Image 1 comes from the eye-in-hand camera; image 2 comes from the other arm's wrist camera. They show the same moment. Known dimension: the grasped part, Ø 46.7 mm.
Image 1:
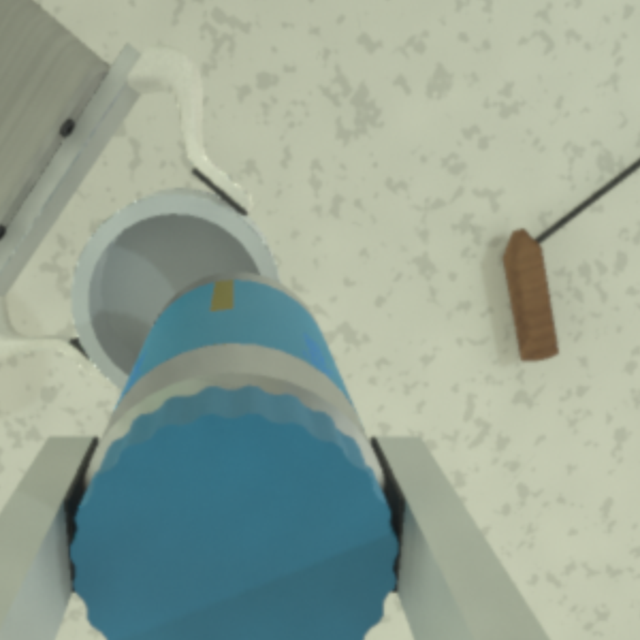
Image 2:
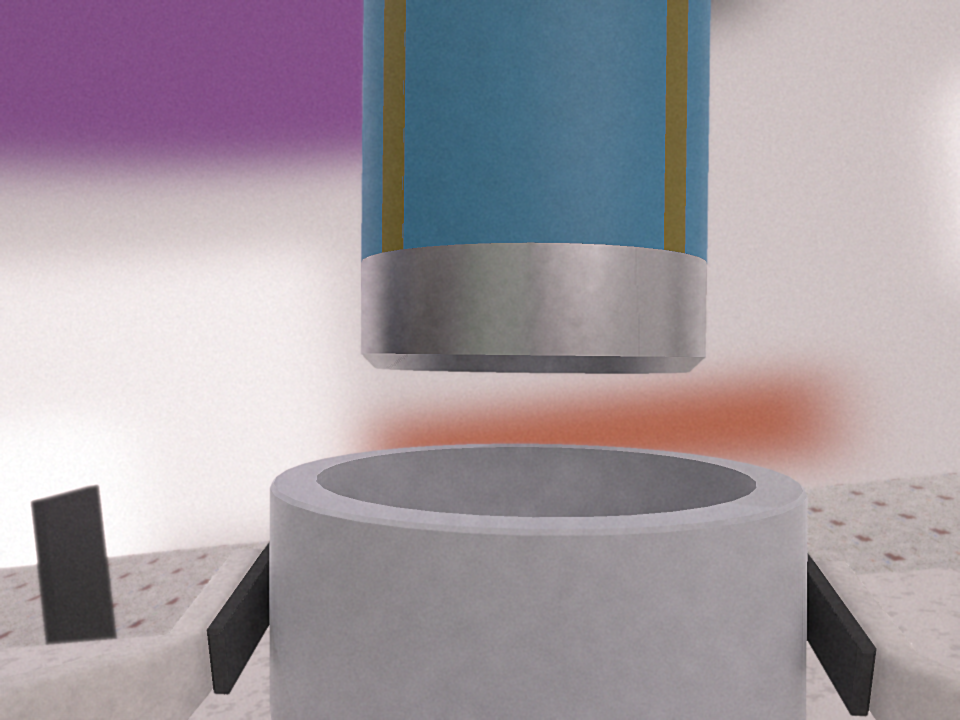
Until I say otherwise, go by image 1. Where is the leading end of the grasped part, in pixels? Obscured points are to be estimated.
(235, 361)
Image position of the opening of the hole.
(177, 306)
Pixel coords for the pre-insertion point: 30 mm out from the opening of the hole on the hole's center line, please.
(168, 331)
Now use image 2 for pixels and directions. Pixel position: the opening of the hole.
(532, 472)
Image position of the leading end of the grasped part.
(530, 369)
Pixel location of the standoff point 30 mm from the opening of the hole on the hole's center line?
(533, 206)
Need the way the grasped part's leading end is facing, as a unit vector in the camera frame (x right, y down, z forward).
[-0.01, 1.00, 0.01]
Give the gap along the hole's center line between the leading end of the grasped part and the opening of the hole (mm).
11 mm
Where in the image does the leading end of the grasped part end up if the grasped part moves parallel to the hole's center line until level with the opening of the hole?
(530, 450)
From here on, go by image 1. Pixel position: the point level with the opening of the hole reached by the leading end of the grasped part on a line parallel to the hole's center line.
(235, 350)
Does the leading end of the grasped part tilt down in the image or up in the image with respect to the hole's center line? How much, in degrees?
0°
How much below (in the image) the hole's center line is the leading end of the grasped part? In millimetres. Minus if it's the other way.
12
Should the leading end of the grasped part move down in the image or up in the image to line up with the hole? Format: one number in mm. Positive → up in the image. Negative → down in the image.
12
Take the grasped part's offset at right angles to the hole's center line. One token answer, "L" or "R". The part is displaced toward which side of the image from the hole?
R
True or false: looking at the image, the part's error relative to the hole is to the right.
True
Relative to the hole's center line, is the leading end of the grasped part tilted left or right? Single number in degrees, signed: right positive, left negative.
0
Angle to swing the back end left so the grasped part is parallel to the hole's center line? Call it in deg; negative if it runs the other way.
0
